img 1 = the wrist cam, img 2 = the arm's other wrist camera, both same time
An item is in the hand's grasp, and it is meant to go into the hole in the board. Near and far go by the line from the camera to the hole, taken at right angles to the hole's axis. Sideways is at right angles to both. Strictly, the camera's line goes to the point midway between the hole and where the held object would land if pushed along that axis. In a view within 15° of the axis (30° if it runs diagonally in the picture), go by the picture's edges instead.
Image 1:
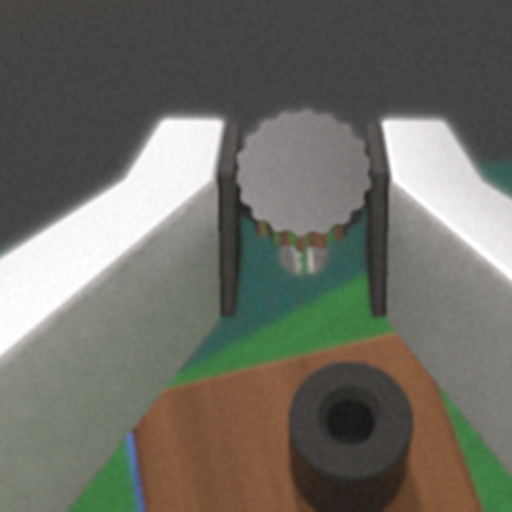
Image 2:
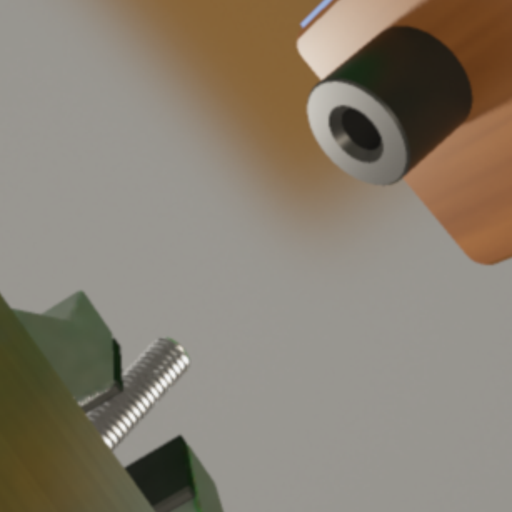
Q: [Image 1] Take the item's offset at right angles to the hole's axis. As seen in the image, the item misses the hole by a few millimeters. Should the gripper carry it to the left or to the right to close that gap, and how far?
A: To the right, 7 mm
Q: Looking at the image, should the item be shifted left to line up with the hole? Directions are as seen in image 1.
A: No
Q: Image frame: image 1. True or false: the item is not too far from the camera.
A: False
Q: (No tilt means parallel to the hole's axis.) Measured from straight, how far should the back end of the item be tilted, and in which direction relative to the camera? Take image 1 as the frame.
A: 12°, away from the camera
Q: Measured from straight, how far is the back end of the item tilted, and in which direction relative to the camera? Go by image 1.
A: 12°, toward the camera
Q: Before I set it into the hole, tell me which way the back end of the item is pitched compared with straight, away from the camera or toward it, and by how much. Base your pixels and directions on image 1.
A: Toward the camera by 12°
